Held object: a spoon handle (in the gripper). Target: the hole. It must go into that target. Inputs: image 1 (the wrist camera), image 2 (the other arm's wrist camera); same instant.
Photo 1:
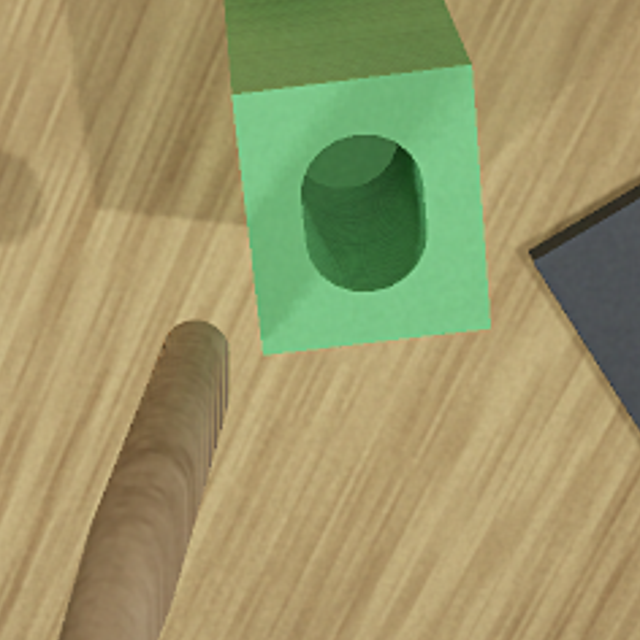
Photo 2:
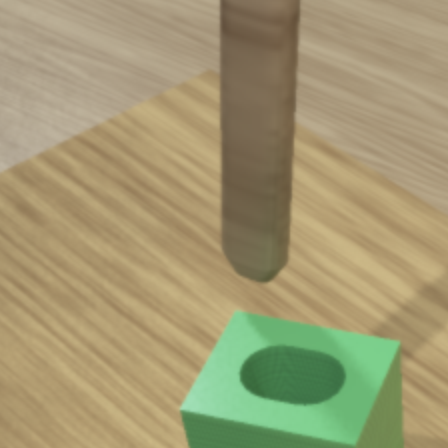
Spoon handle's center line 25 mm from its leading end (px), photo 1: [174, 437]
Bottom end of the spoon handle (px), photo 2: [254, 272]
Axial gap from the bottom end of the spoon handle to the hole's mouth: 3.1 mm
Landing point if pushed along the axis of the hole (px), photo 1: [199, 351]
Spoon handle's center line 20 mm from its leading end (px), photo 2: [256, 167]
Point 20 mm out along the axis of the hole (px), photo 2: [279, 276]

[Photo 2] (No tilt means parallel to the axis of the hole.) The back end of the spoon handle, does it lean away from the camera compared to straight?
Yes

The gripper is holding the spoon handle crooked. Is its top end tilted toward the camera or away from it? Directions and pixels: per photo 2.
away
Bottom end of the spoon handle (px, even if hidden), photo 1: [199, 362]
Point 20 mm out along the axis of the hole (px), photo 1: [379, 281]

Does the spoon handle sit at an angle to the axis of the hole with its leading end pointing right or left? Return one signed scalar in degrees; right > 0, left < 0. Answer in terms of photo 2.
-8

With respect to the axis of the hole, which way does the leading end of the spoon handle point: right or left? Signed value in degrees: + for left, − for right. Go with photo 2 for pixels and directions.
+8
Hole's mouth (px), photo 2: [292, 374]
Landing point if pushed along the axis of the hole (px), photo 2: [256, 286]

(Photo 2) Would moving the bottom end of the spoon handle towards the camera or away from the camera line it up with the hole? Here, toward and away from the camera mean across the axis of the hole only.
Towards

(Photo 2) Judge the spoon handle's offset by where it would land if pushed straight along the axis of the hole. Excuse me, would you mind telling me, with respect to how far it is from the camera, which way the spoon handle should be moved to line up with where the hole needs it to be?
Nearer the camera
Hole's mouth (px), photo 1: [364, 214]

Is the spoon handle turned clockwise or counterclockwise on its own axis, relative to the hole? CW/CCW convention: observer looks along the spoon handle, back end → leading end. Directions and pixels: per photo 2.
Clockwise

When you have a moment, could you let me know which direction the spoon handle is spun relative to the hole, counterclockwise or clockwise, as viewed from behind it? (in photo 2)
Clockwise

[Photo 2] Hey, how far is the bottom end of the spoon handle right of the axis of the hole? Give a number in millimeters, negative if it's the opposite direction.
-3.9

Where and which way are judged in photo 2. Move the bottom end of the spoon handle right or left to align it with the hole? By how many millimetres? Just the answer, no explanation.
3.9 mm right

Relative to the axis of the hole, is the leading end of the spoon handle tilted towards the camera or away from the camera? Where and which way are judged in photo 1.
Away

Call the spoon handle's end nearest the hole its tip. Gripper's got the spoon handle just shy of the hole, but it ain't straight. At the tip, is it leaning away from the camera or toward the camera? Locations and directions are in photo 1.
Away

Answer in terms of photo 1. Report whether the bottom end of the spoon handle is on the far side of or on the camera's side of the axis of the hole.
Far side

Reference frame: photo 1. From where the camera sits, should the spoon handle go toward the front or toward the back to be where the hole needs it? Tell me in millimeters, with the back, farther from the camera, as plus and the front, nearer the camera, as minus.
-13.5 mm
